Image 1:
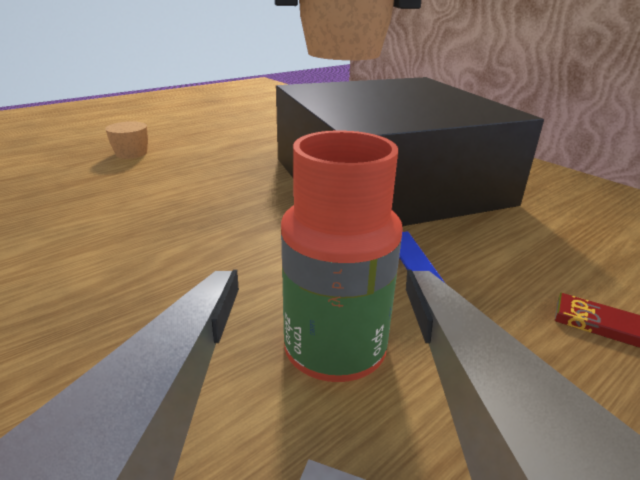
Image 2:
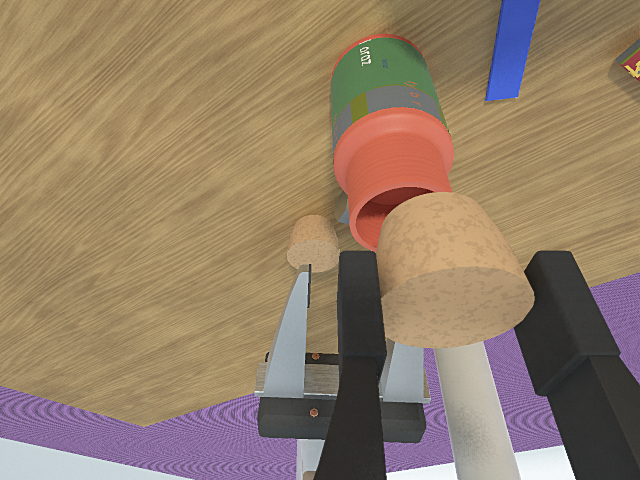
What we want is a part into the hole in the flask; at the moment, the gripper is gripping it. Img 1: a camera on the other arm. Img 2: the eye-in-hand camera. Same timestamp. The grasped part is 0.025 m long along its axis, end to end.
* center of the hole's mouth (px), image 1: (345, 146)
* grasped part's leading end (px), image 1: (343, 54)
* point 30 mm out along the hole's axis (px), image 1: (350, 54)
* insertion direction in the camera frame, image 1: [-0.02, 0.86, 0.50]
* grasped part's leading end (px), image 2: (431, 229)
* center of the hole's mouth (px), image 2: (402, 221)
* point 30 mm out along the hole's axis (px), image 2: (415, 295)
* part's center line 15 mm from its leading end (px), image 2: (442, 277)
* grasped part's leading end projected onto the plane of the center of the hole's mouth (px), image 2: (416, 163)
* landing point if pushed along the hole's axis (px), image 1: (340, 125)

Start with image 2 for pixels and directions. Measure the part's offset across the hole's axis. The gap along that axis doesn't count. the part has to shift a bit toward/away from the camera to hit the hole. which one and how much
away, 24.4 mm
